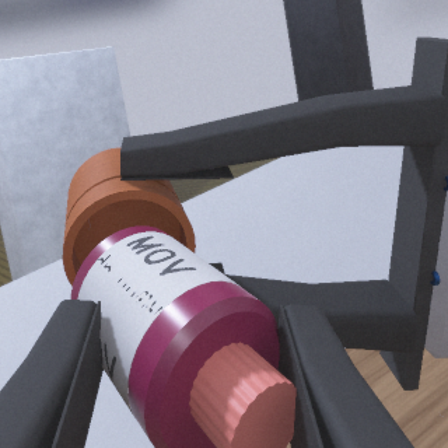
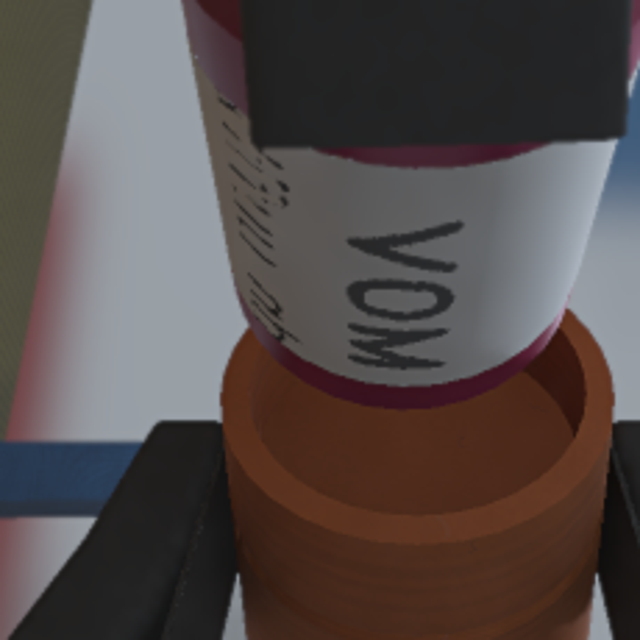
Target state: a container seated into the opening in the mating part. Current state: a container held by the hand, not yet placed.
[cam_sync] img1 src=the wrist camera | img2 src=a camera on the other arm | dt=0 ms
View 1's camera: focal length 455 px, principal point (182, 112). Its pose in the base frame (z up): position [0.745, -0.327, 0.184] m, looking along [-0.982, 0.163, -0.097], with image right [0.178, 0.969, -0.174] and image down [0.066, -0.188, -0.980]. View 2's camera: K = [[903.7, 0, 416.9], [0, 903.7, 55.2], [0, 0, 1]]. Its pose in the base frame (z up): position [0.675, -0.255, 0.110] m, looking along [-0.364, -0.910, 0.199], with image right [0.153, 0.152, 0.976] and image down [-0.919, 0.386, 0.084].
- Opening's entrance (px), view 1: (131, 252)
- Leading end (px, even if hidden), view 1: (127, 282)
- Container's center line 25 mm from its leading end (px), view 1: (175, 332)
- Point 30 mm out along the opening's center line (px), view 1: (143, 317)
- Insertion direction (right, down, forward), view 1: [-0.20, -0.22, 0.96]
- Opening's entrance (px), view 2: (417, 372)
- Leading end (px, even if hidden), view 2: (403, 256)
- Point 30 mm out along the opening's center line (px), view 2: (417, 111)
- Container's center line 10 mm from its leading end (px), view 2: (406, 194)
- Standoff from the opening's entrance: 13 mm
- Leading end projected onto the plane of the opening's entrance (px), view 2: (404, 356)
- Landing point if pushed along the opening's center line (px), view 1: (123, 257)

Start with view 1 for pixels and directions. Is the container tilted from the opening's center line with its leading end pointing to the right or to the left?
Left

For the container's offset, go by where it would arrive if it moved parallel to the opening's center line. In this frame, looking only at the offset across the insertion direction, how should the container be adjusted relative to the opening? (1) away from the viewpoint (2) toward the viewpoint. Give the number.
2

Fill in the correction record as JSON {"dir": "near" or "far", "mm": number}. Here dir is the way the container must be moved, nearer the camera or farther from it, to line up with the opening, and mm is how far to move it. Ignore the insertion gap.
{"dir": "near", "mm": 1}
